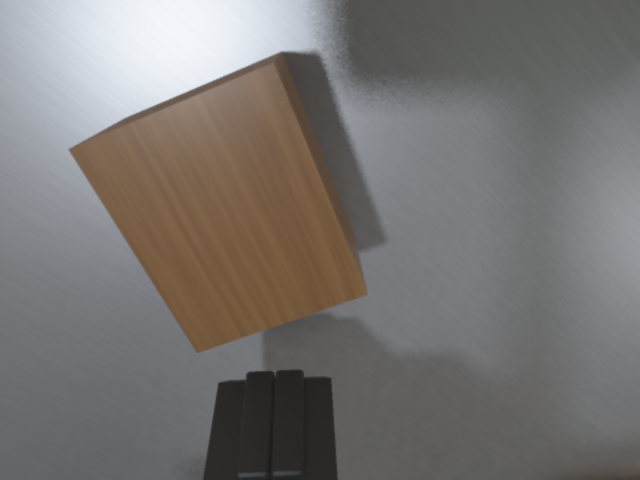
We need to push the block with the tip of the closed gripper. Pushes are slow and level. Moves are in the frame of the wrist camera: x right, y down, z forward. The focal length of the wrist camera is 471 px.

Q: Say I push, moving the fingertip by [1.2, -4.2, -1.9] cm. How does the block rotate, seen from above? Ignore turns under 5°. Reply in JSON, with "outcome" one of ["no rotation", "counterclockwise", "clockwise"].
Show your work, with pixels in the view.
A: The push goes from [278, 399] to [327, 224].
In the view, it goes mostly up.
The center of mass is at [239, 201]. Projected to the push's height, it's at [233, 218].
The push's line passes right of the center of mass.
Pushing up, right of the center of mass, turns it counterclockwise.
Answer: {"outcome": "counterclockwise"}
